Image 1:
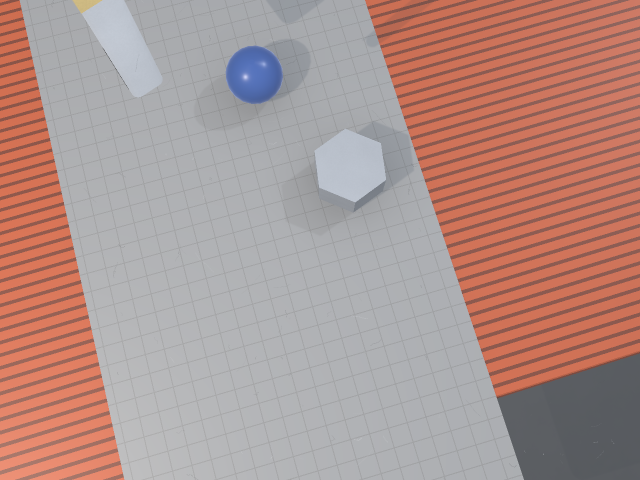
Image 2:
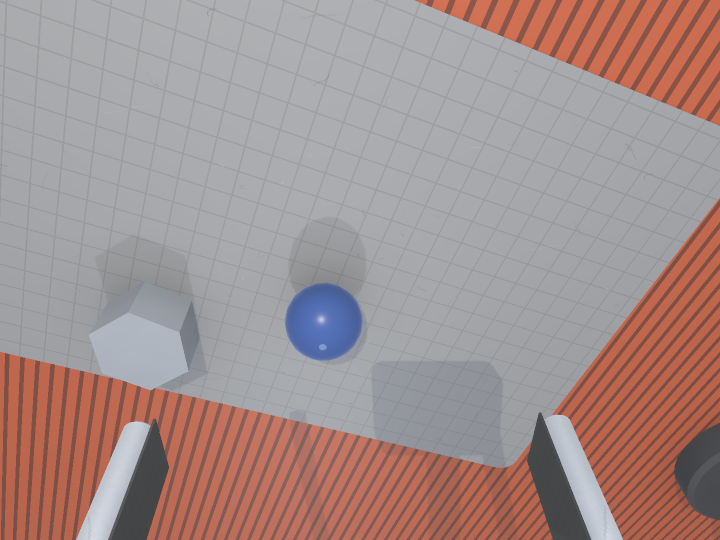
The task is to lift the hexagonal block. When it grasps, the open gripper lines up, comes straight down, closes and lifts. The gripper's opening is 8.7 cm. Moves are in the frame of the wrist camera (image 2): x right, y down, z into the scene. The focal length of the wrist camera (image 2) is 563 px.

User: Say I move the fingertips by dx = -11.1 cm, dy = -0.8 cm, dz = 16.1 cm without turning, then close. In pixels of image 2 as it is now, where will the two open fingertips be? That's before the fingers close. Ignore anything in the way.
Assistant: (57, 332) and (226, 330)

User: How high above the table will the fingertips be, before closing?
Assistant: 1.7 cm

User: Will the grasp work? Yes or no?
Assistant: Yes
